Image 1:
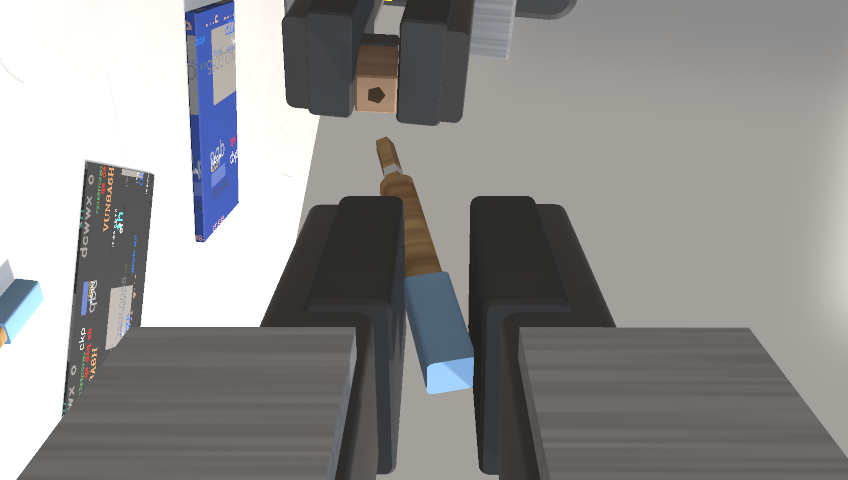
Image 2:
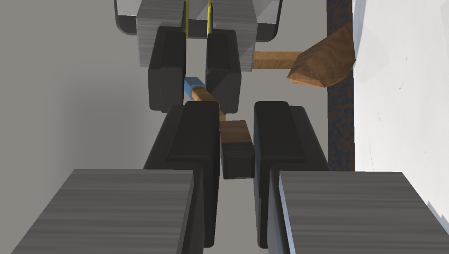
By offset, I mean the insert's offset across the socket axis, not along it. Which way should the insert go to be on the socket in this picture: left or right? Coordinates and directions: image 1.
left
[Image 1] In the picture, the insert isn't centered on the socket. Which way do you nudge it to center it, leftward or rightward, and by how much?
Leftward, 2.4 mm
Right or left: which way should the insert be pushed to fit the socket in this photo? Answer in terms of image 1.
It should be pushed to the left.
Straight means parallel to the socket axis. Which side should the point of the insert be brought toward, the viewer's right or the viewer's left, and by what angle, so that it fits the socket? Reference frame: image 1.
The viewer's right, 12°
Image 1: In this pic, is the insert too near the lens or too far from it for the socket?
Too far
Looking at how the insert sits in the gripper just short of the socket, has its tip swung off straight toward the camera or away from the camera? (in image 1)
Its tip has swung 3° toward the camera.
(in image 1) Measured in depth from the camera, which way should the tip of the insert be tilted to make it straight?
Away from the camera
